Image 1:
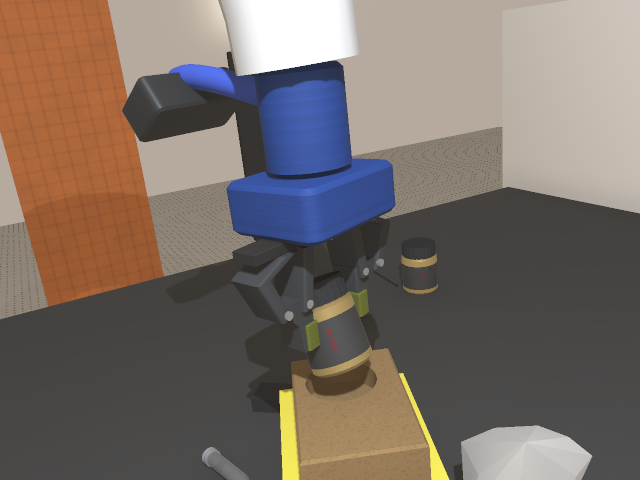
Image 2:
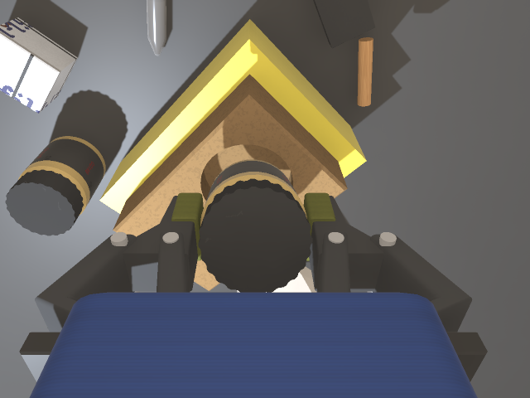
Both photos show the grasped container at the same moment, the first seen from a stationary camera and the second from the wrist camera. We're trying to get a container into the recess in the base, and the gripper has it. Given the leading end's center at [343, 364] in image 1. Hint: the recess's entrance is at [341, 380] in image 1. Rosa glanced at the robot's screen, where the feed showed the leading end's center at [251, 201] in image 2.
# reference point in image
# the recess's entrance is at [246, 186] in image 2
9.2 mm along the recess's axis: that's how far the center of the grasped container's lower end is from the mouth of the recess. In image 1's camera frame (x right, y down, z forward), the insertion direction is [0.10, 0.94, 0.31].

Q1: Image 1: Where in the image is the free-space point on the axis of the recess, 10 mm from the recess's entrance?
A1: [339, 364]
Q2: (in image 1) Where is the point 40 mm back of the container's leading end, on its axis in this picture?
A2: [318, 297]
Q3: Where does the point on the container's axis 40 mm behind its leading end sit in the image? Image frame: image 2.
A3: [254, 231]
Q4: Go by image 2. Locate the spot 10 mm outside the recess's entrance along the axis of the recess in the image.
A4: [246, 199]
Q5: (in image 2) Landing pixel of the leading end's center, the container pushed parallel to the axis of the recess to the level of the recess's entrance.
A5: [251, 188]
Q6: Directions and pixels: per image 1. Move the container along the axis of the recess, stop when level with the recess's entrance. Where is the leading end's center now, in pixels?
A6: [345, 379]
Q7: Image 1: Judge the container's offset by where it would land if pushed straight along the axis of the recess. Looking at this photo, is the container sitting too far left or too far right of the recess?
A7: It's sitting too far right.
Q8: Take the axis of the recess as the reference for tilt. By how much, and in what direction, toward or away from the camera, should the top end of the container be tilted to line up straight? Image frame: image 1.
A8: 16° toward the camera
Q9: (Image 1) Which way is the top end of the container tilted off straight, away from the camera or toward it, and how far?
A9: Away from the camera, 16 degrees
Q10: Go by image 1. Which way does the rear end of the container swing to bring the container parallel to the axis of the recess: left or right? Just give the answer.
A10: right
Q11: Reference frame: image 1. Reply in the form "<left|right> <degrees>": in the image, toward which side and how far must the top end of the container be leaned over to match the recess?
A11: right 15
